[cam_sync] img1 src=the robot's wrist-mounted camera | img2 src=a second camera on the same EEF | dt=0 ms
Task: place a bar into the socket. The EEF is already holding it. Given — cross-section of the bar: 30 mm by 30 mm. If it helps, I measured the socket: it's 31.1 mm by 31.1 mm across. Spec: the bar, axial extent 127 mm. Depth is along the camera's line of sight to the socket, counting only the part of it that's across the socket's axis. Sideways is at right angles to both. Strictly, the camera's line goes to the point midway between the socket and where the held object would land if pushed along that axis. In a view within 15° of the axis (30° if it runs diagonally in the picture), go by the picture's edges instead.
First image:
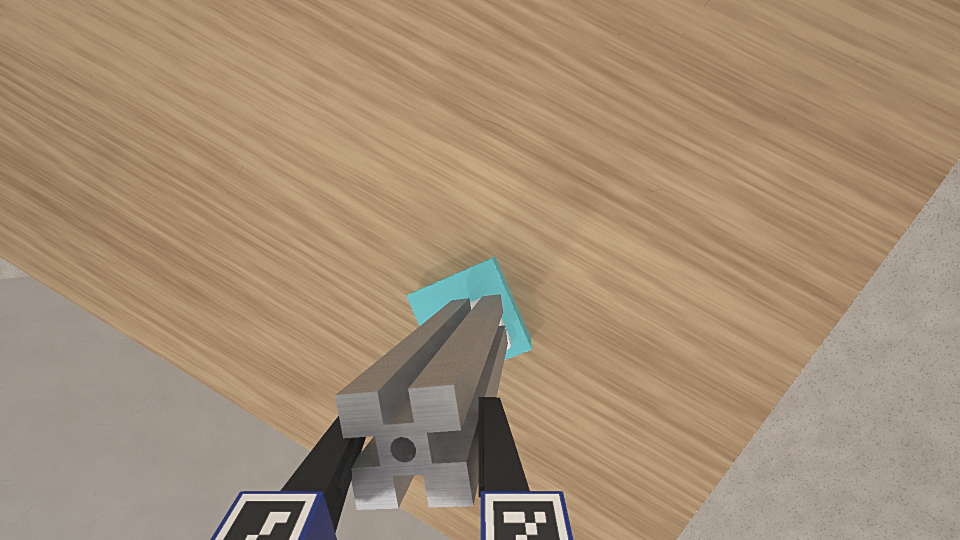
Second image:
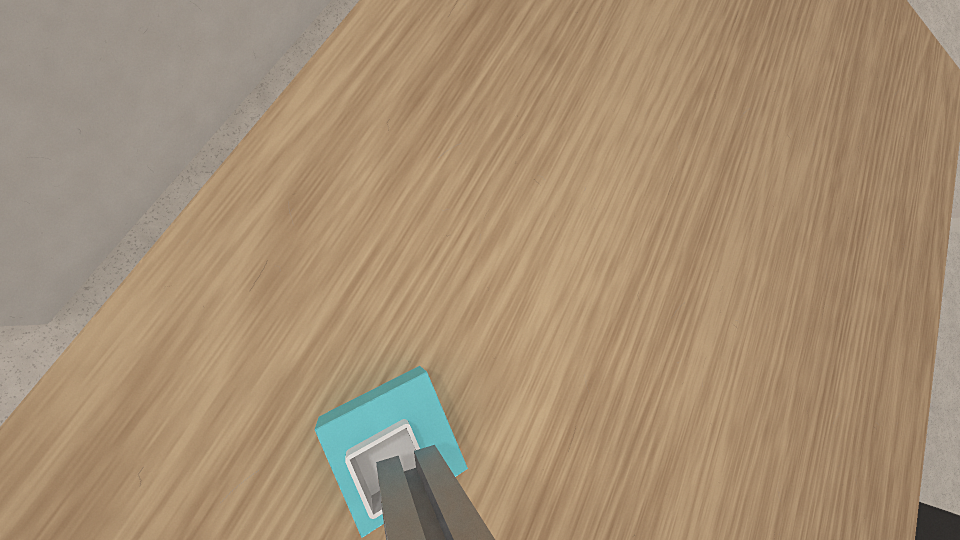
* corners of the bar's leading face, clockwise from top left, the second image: (376, 462), (434, 444), (442, 503), (383, 524)
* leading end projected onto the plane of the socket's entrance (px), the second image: (407, 475)
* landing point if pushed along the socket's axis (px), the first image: (481, 318)

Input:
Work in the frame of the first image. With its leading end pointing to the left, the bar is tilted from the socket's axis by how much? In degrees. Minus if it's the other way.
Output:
-0.9
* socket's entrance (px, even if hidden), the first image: (474, 332)
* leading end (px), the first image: (479, 321)
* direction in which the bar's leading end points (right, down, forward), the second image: [-0.34, 0.13, 0.93]
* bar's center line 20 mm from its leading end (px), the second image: (416, 502)

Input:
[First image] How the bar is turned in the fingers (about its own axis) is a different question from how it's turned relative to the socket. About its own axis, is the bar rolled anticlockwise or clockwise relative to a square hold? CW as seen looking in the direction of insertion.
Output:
anticlockwise

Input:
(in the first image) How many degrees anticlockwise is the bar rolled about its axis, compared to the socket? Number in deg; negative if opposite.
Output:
-15.1
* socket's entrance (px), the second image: (390, 470)
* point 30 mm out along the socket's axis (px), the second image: (396, 498)

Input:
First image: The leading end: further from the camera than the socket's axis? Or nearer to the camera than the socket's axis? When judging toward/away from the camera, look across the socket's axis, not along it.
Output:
nearer

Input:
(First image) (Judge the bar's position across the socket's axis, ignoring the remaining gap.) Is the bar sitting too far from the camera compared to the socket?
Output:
No
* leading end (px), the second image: (410, 483)
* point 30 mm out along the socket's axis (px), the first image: (467, 347)
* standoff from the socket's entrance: 9.0 mm
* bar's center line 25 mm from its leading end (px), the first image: (472, 333)
